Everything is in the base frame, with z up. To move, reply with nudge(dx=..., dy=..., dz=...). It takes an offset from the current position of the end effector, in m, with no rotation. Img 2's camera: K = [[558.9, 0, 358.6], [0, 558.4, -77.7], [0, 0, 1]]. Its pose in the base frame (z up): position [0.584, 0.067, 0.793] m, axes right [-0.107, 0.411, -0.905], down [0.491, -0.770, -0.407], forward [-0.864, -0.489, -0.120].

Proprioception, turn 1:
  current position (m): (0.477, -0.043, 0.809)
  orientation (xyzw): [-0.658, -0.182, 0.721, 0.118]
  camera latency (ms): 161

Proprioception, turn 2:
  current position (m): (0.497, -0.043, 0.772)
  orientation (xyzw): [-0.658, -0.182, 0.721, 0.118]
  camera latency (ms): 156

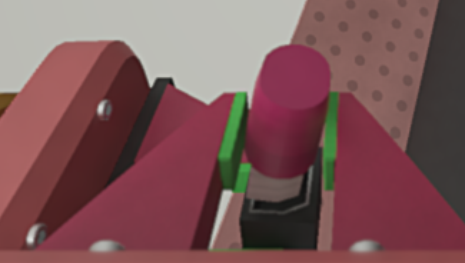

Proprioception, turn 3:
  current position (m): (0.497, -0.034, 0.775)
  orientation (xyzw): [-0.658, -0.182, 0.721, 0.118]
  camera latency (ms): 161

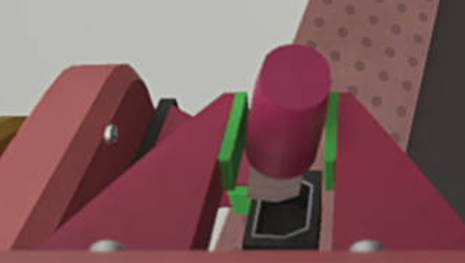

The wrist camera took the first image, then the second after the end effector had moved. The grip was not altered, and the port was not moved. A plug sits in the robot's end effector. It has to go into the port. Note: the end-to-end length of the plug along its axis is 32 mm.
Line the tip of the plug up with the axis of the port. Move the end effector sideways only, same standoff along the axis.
nudge(dx=0.000, dy=0.001, dz=-0.002)

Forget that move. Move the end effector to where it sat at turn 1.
nudge(dx=-0.020, dy=-0.009, dz=0.034)
